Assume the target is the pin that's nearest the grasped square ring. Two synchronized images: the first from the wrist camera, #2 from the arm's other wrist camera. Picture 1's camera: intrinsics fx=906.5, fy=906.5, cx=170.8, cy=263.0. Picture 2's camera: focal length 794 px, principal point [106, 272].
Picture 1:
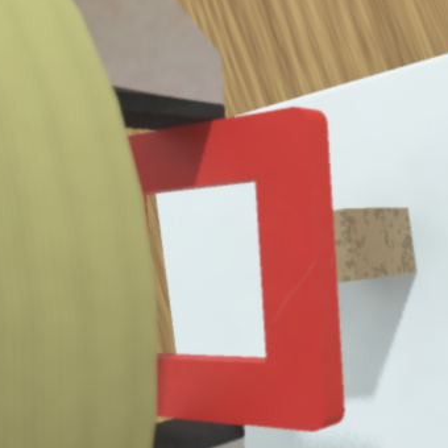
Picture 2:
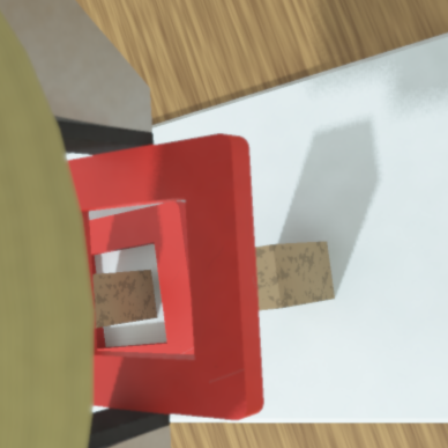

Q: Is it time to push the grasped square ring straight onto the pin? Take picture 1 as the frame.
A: Not yet. Roll the grasped square ring 5° counterclockwise, as seen from its tail end. Then slide it straight on.
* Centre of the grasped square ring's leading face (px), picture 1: [213, 271]
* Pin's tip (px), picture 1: [318, 249]
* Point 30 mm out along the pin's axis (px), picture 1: [197, 258]
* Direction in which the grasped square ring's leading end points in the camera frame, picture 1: [0.66, -0.05, 0.75]
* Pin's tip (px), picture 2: [249, 280]
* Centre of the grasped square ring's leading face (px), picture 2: [147, 278]
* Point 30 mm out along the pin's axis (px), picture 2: [144, 292]
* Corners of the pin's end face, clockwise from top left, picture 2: [218, 253], [272, 244], [281, 308], [226, 314]
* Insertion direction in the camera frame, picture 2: [0.66, -0.05, 0.75]
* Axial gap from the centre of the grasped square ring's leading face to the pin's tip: 27.9 mm
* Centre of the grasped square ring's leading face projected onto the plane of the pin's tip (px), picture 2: [244, 269]
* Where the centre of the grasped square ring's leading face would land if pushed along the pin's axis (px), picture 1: [323, 260]
